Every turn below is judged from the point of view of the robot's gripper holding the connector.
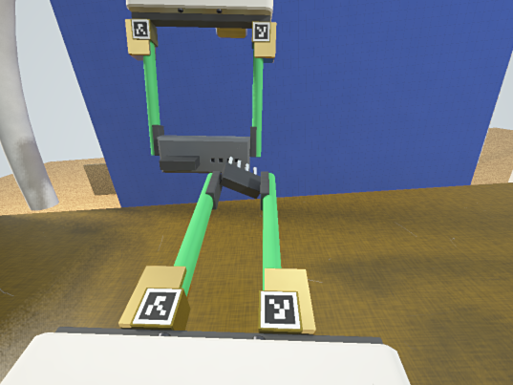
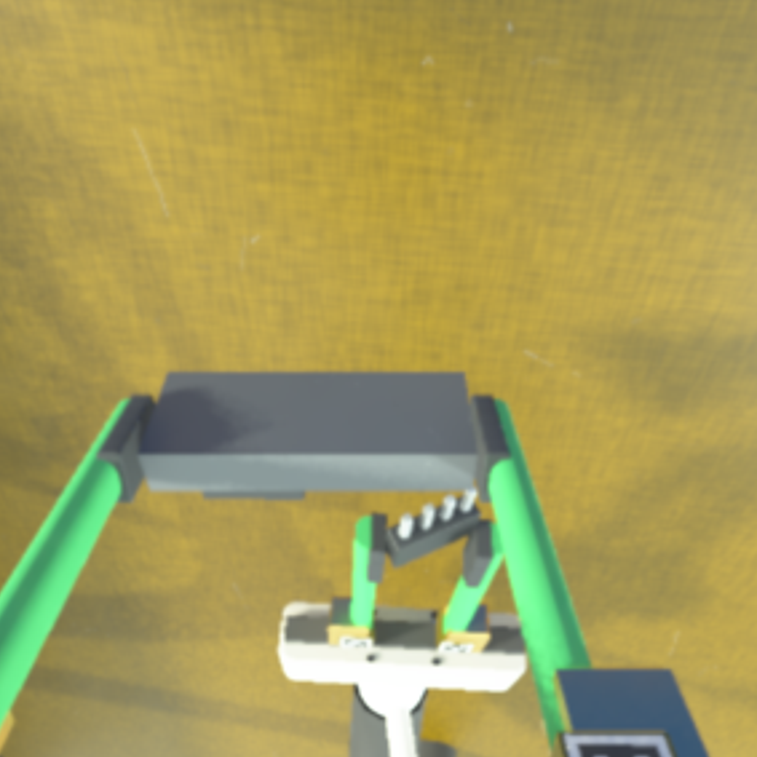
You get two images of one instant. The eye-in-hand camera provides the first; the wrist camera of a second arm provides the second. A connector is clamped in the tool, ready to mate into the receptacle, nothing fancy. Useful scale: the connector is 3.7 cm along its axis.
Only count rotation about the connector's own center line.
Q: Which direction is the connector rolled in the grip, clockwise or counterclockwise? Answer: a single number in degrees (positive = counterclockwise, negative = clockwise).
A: -27
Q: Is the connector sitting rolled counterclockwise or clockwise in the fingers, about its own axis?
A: Clockwise
